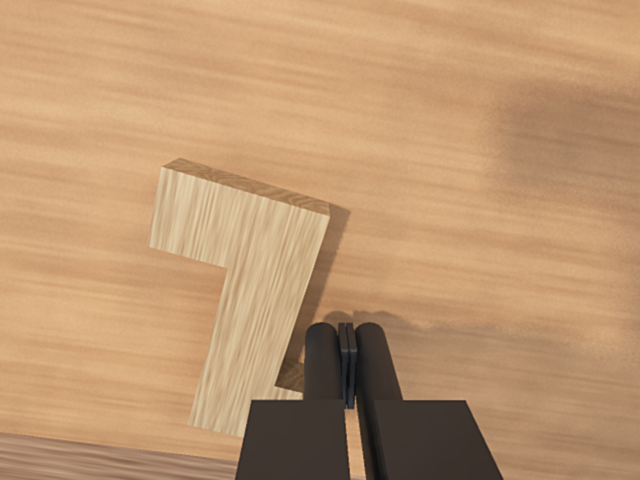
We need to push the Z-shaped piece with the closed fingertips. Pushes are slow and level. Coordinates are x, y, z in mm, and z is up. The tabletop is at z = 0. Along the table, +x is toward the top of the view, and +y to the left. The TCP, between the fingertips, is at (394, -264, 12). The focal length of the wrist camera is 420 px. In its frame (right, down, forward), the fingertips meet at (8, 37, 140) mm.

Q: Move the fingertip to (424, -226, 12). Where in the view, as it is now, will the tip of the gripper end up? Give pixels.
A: (223, 268)

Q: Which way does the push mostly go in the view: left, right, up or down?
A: left

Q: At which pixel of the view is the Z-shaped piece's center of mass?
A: (255, 317)

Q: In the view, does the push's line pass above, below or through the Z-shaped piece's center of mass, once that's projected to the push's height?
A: Above it

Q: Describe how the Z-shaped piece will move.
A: It slides, and turns counterclockwise by about 15° (seen from above).

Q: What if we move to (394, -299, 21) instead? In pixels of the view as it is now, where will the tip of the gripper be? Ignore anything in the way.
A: (458, 365)

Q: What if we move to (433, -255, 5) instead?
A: (318, 230)
